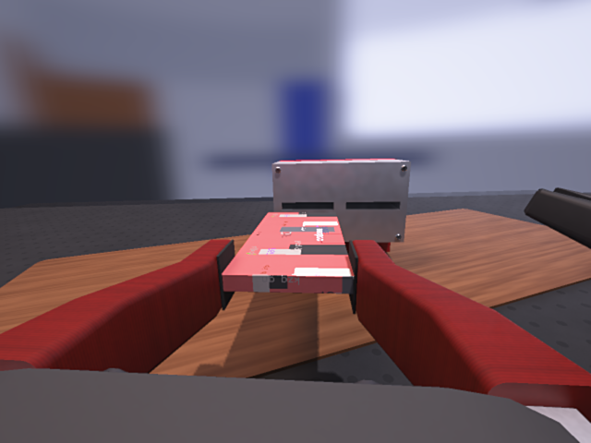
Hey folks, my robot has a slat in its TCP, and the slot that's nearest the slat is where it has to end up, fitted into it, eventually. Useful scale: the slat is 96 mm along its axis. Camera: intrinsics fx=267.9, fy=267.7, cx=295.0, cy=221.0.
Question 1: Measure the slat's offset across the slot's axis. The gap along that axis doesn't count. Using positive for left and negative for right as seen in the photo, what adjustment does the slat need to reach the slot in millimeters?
-2.3 mm

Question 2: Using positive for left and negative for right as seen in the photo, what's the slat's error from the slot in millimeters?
+2.3 mm

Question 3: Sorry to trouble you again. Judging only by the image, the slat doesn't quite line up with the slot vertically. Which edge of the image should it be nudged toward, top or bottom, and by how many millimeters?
Bottom, 4.2 mm
